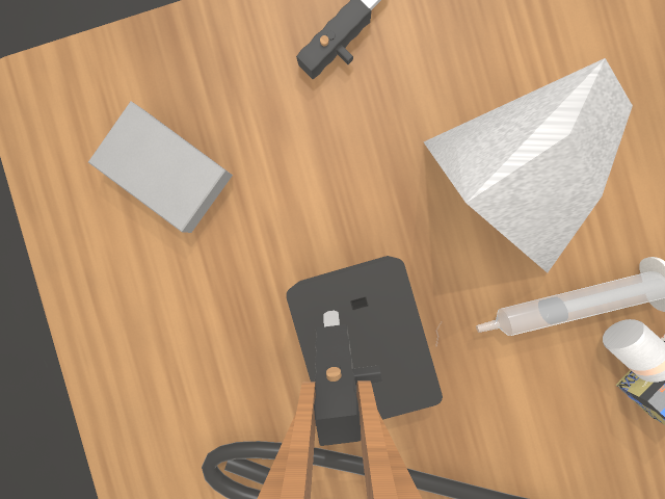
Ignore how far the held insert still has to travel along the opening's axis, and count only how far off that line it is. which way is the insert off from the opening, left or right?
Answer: left

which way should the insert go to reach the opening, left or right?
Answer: right

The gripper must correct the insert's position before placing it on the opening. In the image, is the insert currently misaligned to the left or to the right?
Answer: To the left

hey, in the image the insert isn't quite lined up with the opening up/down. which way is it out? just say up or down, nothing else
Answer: down

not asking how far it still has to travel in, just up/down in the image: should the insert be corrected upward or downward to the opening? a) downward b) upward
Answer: b

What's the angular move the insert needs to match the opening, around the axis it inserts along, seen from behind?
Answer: 9 degrees counterclockwise

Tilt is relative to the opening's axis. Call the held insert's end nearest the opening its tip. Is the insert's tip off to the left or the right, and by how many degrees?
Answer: The left, 4°

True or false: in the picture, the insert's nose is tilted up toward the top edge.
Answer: True

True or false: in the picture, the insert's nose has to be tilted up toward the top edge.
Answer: False
